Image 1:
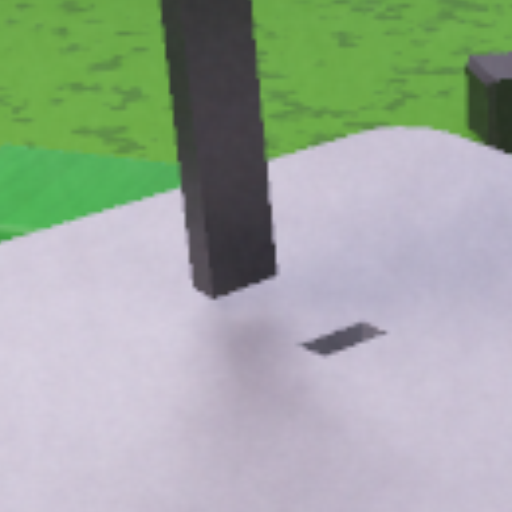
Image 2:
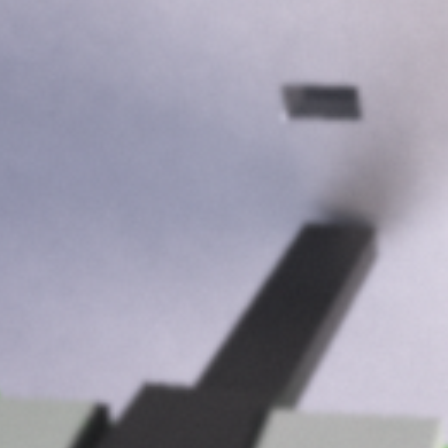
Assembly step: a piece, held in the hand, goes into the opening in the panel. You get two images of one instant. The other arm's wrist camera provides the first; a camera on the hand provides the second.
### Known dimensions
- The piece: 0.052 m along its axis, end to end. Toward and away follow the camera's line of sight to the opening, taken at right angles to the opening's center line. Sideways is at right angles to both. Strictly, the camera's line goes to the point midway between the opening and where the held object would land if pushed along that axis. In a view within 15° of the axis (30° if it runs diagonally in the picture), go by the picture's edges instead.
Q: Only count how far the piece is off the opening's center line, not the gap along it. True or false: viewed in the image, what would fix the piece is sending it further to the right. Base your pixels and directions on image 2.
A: False
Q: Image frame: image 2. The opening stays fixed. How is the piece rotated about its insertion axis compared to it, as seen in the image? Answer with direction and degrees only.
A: clockwise 5 degrees
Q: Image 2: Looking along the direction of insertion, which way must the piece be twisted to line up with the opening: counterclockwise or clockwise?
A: counterclockwise
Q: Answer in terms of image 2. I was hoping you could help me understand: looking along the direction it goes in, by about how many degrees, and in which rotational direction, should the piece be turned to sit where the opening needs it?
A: 5° counterclockwise
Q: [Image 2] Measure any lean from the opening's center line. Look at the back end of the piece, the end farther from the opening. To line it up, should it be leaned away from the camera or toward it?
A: Away
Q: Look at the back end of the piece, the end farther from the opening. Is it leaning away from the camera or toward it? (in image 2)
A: Toward it
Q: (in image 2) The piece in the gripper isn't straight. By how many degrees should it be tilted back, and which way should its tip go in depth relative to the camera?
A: 5°, tip toward the camera
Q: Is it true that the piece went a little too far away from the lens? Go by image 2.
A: Yes
